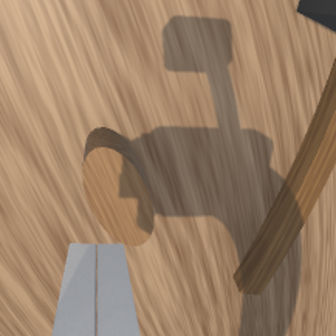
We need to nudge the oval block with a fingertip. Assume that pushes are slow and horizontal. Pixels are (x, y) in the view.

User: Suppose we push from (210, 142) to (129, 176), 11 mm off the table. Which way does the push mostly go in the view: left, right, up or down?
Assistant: left

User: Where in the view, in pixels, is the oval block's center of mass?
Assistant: (118, 187)

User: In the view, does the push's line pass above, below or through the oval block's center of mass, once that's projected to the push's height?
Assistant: Through it

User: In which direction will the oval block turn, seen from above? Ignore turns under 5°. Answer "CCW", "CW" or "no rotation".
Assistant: no rotation
